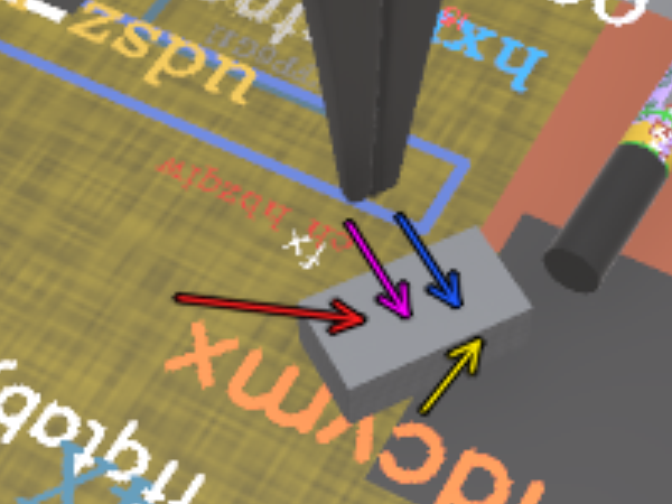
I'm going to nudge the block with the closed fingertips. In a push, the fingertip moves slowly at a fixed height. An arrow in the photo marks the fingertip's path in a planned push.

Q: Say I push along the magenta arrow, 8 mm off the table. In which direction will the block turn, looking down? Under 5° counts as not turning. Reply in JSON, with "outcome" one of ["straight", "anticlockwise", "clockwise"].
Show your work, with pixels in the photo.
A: The push goes from [348, 223] to [406, 314].
In the photo, it goes mostly down.
The center of mass is at [413, 324].
The push's line passes through the center of mass.
Pushing down, through the center of mass, slides it with almost no turn.
Answer: {"outcome": "straight"}
